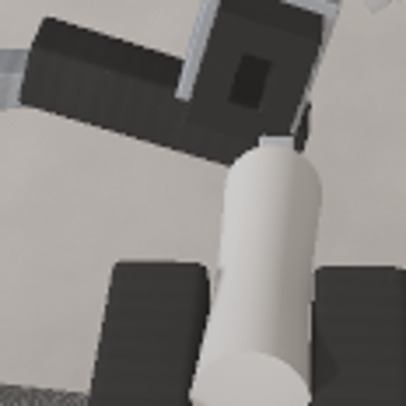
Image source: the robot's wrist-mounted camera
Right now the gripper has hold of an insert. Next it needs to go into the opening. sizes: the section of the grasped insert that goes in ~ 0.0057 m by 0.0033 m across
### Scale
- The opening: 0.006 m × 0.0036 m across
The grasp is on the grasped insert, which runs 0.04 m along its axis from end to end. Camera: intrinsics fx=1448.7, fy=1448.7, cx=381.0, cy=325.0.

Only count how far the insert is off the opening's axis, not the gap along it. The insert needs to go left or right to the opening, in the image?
Left
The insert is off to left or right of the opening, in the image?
Right
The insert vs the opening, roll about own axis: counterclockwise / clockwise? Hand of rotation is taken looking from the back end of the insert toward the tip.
counterclockwise
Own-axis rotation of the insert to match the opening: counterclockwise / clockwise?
clockwise
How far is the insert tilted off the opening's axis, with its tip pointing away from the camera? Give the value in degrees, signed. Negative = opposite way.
+0.5
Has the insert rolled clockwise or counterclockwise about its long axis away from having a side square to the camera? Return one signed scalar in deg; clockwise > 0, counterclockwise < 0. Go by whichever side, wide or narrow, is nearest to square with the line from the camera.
-5.9
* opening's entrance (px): (251, 83)
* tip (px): (277, 160)
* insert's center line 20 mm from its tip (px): (265, 266)
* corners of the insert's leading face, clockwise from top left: (260, 134), (293, 135), (293, 186), (260, 185)
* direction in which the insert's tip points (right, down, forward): [-0.01, -0.56, 0.83]
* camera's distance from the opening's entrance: 15.9 cm
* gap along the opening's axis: 15.6 mm
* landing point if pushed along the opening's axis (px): (285, 92)
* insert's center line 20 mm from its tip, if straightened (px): (264, 268)
